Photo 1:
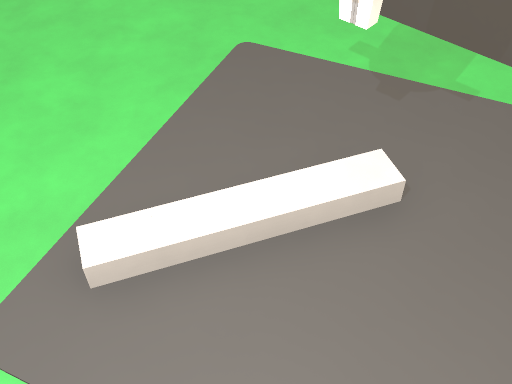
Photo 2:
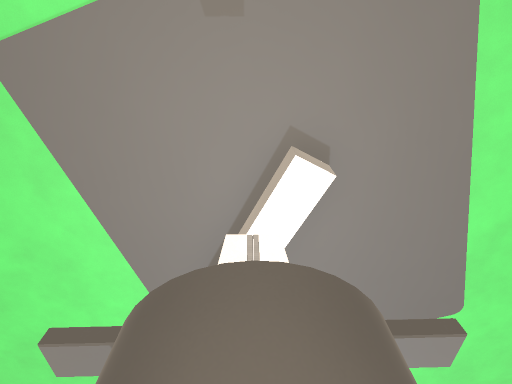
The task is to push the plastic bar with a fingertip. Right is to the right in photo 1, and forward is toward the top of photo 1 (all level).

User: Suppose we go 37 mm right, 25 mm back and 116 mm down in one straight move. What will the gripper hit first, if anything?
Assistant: The plastic bar
